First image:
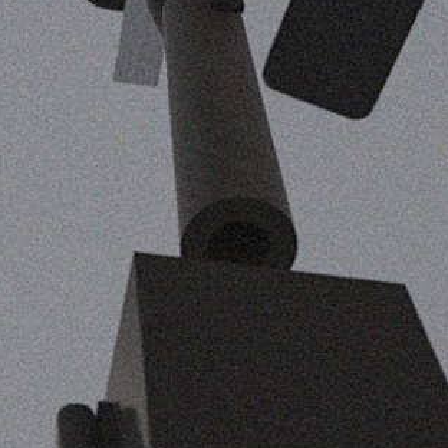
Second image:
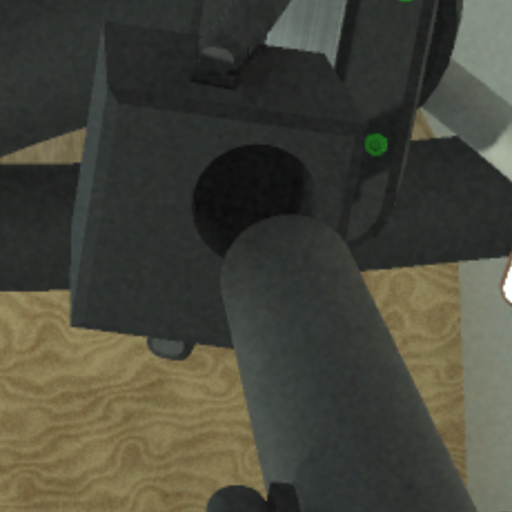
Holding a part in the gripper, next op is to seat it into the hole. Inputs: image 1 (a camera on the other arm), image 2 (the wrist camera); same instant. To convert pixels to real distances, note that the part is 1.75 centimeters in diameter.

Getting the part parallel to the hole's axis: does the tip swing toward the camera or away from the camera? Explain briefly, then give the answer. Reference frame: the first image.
Tip at (238, 248)
50 mm back along its center line: (216, 110)
If it were straight, that would be at (206, 104)
The difference has a component of 8.0 px away from the camera
At about 4.79 px/mm, that's 8.0 / 4.79 = 1.7 mm
Its rear end leans asin(1.7 / 50) = 2° that way, so its tip points toward the camera
Final answer: Away
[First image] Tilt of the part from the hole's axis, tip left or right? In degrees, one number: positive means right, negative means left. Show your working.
Tip at (238, 248)
50 mm back along its center line: (216, 110)
If it were straight, that would be at (206, 104)
The difference has a component of 8.8 px right
At about 5.42 px/mm, that's 8.8 / 5.42 = 1.6 mm
Its rear end leans asin(1.6 / 50) = 2° that way, so its tip points left
Final answer: -2
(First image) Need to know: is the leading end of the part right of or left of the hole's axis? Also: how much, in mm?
Left, 2.0 mm
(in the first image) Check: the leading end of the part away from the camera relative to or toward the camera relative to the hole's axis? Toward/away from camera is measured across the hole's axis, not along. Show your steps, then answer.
The first image: tip at (238, 248), hole at (277, 347)
The second image: tip at (288, 279), hole at (255, 205)
Let g be the gap along the axis, d the offset away from the first image's camera, and s the offset to the right in the first image
s ≈ -2.0 mm
In the first image it looks 15.5 mm out along the axis: 0.62 g - 0.78 d - 0.01 s = 15.5
In the second image it looks 1.1 mm across the axis (right is positive): -0.64 d + 0.77 s = 1.1
Solving: g = 19.8 mm, d = -4.1 mm
Final answer: Toward
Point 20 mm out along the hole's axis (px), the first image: (257, 266)
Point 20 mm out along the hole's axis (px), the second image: (270, 251)
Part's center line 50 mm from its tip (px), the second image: (339, 424)
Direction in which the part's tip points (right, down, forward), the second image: [0.00, -0.21, 0.98]
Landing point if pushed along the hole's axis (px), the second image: (272, 232)
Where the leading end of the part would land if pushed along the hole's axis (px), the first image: (256, 326)
